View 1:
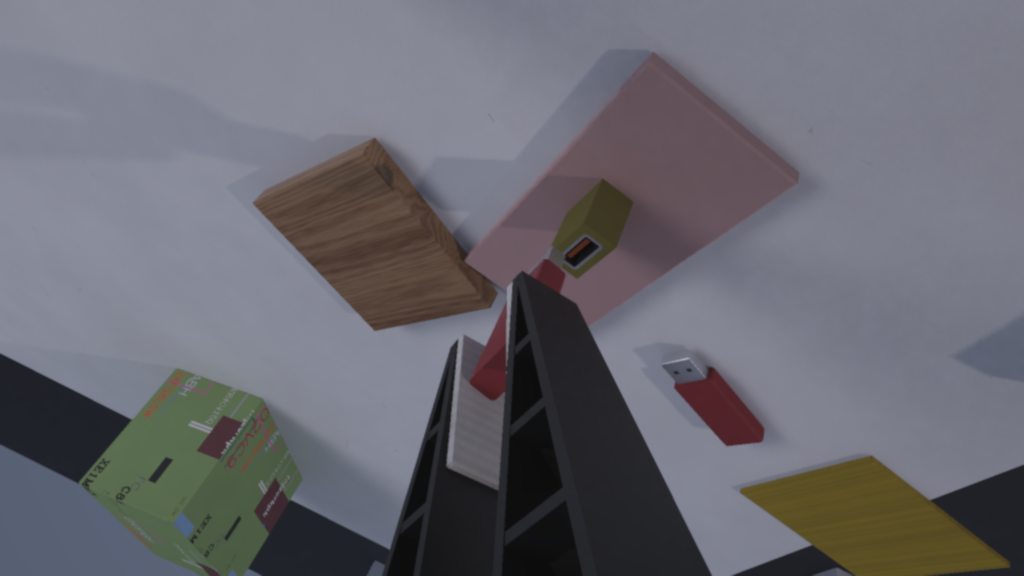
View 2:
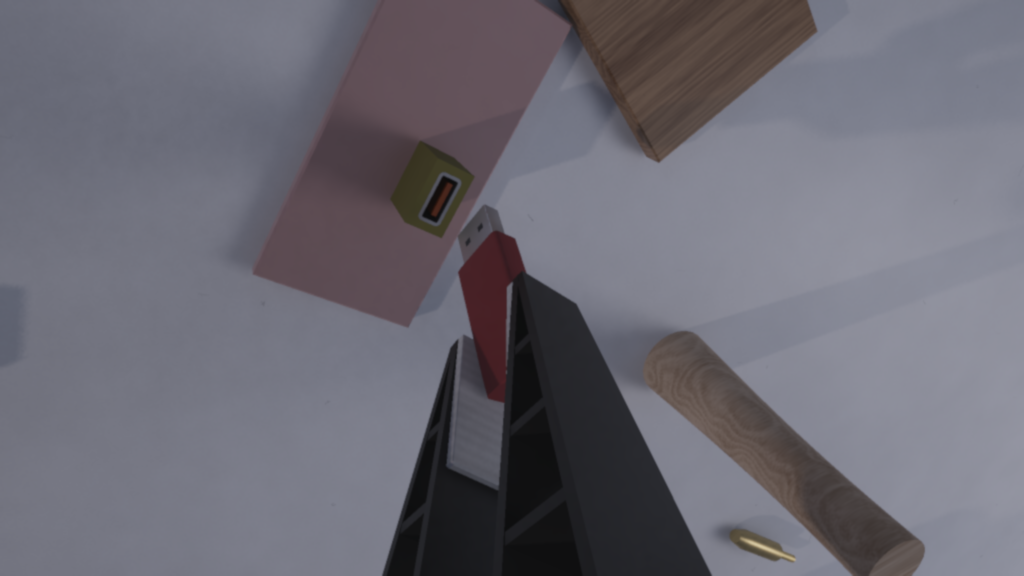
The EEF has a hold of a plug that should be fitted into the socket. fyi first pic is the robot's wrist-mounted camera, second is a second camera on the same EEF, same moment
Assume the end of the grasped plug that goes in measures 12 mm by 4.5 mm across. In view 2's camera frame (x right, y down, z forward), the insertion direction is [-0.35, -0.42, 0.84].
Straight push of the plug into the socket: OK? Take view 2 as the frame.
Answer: Not yet. Tilt the plug's rear end 7° to the right and 20° toward the top of the picture, pivoting on its tip. Shift the plug 0.007 m to the left and 0.003 m toward the top of the picture. Then slide it straight in.
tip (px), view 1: [545, 265]
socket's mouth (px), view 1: [580, 252]
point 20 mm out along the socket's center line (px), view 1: [558, 303]
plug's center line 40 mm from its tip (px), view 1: [513, 345]
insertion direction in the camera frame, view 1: [0.35, -0.70, 0.63]
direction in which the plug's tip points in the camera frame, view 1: [0.21, -0.46, 0.86]
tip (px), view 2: [477, 223]
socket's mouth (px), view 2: [439, 199]
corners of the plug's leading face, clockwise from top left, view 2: [483, 203], [498, 209], [470, 241], [456, 236]
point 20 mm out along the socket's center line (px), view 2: [461, 225]
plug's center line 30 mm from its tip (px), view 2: [501, 309]
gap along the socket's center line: 0.011 m
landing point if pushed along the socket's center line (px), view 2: [464, 208]
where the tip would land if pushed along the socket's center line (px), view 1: [558, 237]

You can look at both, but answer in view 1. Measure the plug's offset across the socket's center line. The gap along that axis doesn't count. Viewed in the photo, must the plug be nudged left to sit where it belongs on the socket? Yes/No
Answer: No

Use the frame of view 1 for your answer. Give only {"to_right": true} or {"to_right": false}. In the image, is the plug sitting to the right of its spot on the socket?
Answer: {"to_right": false}
